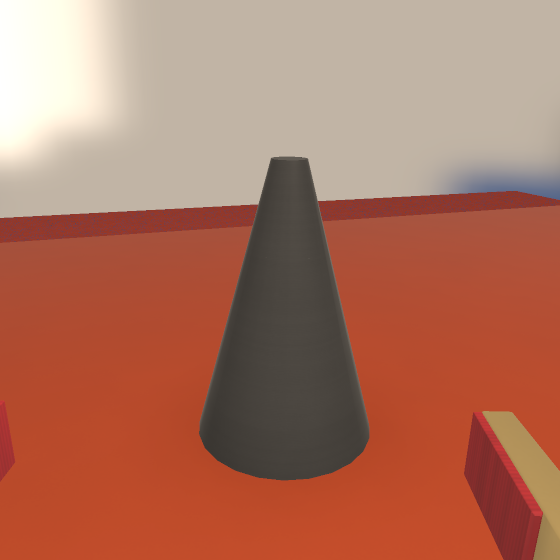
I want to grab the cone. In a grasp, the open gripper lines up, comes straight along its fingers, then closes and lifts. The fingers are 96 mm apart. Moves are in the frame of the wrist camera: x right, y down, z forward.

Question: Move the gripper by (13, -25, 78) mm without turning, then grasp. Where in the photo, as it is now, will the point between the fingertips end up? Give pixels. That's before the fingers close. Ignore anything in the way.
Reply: (292, 303)

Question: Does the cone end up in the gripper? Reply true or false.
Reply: false

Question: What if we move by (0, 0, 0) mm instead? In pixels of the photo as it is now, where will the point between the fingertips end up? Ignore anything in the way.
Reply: (237, 436)

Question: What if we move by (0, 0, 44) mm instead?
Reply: (249, 392)

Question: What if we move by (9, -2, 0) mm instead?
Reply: (282, 428)

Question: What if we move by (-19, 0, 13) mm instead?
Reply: (162, 420)

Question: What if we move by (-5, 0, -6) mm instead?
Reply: (210, 447)

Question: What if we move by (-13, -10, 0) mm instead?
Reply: (176, 388)

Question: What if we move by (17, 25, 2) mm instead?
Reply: (316, 552)
